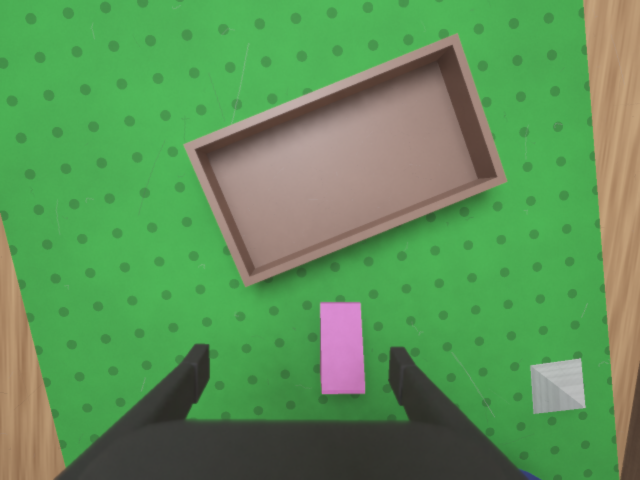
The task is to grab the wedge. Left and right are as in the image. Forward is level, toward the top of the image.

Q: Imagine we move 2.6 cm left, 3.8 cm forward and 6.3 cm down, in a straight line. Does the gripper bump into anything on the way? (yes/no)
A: yes

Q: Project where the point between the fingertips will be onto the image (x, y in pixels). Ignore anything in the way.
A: [251, 244]

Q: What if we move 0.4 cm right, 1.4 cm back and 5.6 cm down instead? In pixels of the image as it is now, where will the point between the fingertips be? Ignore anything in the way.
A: [309, 344]

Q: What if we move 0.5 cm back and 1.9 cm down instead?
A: [300, 356]

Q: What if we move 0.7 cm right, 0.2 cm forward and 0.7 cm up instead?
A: [320, 365]

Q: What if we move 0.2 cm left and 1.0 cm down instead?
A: [295, 352]

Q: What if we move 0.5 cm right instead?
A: [314, 362]

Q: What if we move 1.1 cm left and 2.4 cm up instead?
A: [265, 394]

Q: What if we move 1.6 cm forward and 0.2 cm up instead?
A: [299, 323]

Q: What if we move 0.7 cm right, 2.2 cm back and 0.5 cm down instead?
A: [317, 408]
